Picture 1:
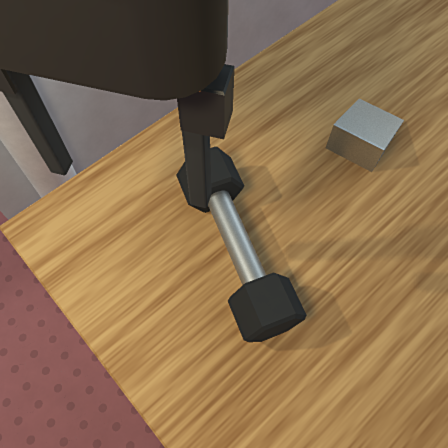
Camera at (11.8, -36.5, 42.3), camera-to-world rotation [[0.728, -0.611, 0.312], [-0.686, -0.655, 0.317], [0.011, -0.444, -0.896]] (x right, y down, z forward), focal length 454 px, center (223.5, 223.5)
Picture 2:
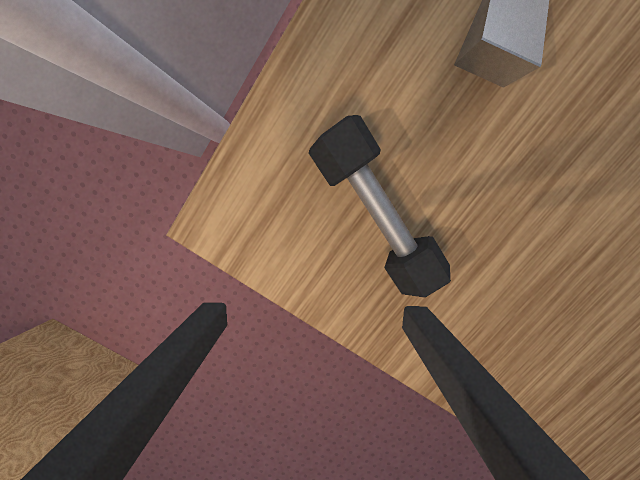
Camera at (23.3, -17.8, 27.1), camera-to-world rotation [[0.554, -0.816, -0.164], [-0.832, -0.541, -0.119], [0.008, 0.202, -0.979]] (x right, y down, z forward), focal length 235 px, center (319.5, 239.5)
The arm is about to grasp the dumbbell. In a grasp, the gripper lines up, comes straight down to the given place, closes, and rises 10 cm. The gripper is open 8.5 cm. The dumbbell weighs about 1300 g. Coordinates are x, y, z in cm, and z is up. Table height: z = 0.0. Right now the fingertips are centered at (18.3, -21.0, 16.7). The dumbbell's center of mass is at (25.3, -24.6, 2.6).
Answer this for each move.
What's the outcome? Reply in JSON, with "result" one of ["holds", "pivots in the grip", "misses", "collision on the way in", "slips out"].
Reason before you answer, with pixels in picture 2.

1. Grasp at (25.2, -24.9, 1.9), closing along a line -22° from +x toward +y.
Open fingertips: (349, 235) and (417, 191)
Their height above the table: 1.9 cm
Way in: clear.
The fingers overlap it by 2.0 cm from their tips.
Width at the pads: 2.3 cm
Once gripped, the pads press on it head-on.
Weight: about 1300 g
Center of mass: (382, 211), 0.4 cm horizontally from the middle of where it's gripped
The pads can hold that.
Answer: {"result": "holds"}
